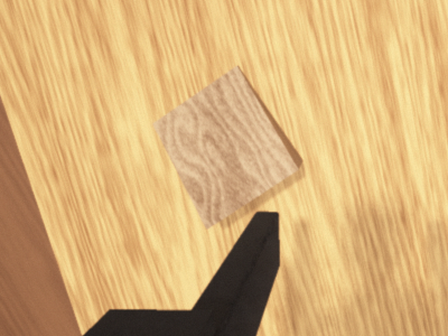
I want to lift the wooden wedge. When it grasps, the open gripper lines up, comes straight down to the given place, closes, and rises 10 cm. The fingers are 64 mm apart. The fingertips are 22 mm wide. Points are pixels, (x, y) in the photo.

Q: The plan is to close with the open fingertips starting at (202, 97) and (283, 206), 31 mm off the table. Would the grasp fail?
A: Yes.
